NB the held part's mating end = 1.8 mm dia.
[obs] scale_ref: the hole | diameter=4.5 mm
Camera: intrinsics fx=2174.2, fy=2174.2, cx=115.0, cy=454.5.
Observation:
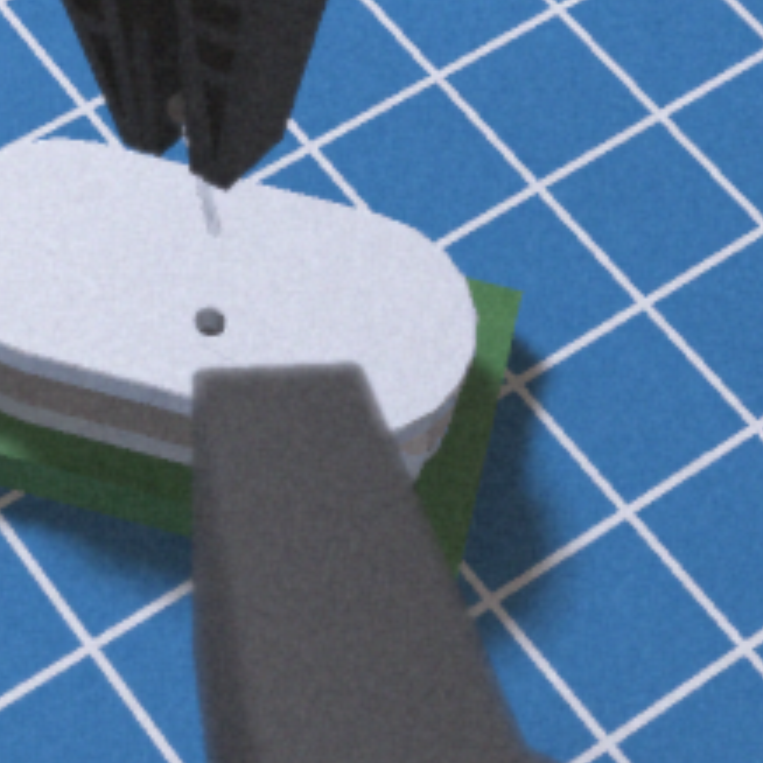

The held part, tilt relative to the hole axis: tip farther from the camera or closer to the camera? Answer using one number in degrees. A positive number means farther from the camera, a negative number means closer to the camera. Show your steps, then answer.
If it were straight, the held part would be seen about 34° from end-on
It's seen about 21° from end-on
Its upper end leans 34 - 21 = 13° closer to the camera, so its tip points farther from the camera
Answer: 13
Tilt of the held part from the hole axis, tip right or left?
Right
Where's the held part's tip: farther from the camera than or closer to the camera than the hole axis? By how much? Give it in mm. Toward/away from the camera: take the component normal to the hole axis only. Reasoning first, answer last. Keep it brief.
Tip at [216, 237], hole at [211, 322]
Gap along the axis ≈ 20.7 mm
Pushed straight in, it lands at [204, 316]
Its miss has a component of 4.2 px farther from the camera
Scale that way ≈ 5.94 px/mm
Offset = 4.2 / 5.94 = 0.7 mm
Answer: 0.7 mm farther
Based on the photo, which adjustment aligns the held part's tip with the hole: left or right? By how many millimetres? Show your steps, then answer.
Tip at [216, 237], hole at [211, 322]
Gap along the axis ≈ 20.7 mm
Pushed straight in, it lands at [204, 316]
Its miss has a component of 6.9 px left
Scale that way ≈ 6.95 px/mm
Offset = 6.9 / 6.95 = 1.0 mm
Answer: 1.0 mm right
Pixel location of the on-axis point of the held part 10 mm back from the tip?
[209, 211]
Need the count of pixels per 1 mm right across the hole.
7.0
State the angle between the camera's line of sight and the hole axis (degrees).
31
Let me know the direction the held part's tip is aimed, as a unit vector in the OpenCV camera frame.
[0.13, 0.25, 0.96]
